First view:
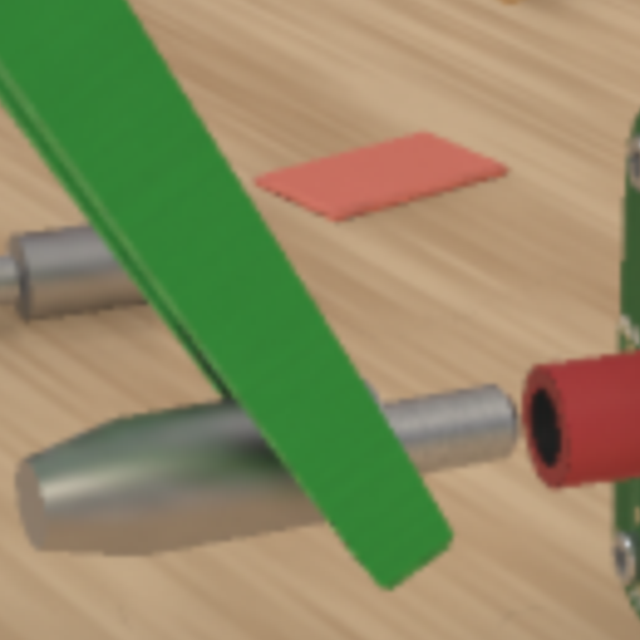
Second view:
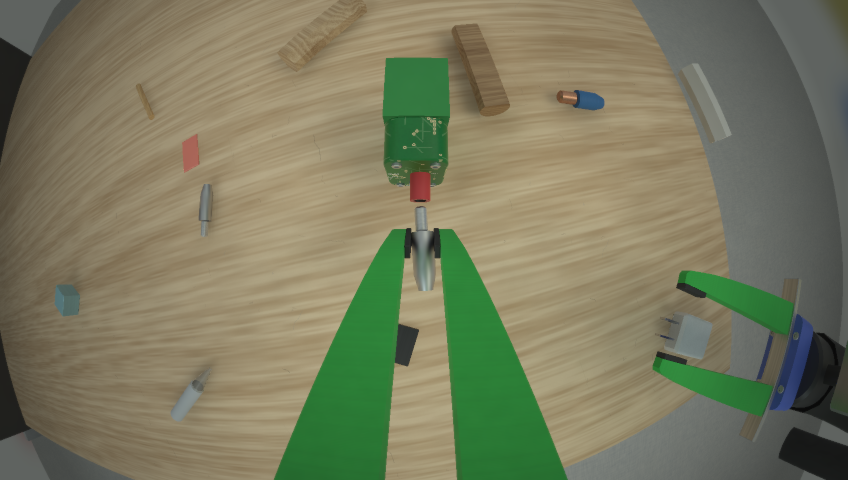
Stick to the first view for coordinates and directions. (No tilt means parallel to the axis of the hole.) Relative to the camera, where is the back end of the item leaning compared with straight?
Toward the camera
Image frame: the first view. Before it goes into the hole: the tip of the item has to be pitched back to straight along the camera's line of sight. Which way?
Toward the lens
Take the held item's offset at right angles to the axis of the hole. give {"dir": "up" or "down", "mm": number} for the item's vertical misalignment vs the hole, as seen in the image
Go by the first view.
{"dir": "up", "mm": 0.9}
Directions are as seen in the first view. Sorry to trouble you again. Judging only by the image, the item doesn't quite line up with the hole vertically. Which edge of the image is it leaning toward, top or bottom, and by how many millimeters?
Top, 0.9 mm
